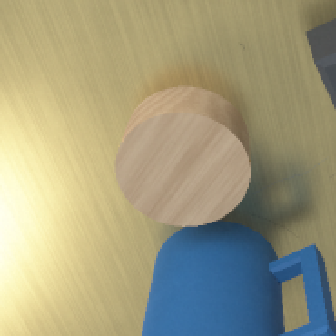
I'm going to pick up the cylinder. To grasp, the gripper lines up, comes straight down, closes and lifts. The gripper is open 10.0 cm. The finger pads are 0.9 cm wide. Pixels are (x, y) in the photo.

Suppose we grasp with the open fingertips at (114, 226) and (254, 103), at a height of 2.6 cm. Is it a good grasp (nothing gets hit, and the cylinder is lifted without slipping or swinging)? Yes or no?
Yes
